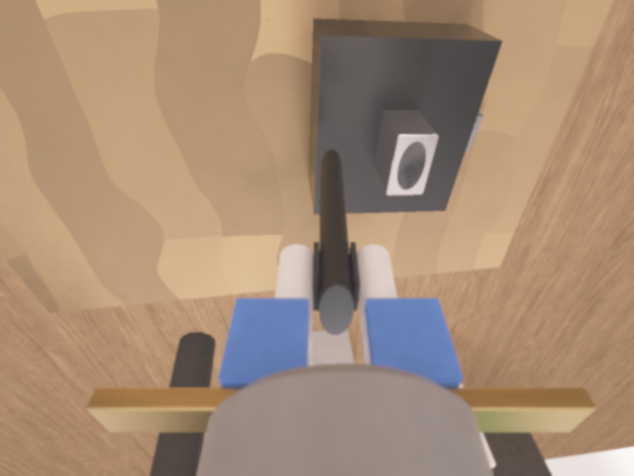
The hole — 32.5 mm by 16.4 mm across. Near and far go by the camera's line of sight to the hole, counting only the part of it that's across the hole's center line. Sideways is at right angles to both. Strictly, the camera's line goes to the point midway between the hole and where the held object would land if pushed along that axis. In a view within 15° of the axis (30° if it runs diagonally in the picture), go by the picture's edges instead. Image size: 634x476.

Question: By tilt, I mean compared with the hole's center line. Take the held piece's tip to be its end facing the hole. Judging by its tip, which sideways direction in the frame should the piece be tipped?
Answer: Left
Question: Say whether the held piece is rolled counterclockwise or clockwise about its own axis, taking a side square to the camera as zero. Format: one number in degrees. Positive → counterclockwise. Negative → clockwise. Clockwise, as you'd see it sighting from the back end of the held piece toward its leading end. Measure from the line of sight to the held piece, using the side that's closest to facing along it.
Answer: -3
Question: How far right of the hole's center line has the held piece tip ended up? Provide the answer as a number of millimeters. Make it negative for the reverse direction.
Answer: -42.6
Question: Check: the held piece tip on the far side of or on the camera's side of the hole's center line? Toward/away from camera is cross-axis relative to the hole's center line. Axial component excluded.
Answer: camera's side
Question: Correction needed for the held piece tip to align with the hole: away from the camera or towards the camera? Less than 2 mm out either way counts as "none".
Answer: away
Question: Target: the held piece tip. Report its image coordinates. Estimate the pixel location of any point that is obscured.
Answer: (331, 172)
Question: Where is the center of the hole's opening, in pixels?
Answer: (411, 166)
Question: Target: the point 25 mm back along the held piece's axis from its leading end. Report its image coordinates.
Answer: (332, 198)
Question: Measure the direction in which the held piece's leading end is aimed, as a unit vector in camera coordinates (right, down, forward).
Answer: [0.00, -0.66, 0.75]
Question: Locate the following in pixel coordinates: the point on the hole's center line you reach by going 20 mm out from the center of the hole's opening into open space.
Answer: (422, 185)
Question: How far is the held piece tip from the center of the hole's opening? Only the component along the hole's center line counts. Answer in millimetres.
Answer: 10.0 mm
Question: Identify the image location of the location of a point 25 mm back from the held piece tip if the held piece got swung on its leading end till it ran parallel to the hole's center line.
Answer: (337, 198)
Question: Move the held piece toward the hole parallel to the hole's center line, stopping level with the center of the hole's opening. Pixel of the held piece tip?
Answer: (328, 163)
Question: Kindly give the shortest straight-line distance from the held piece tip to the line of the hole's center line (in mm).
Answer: 49.7
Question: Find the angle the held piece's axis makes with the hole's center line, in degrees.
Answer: 6
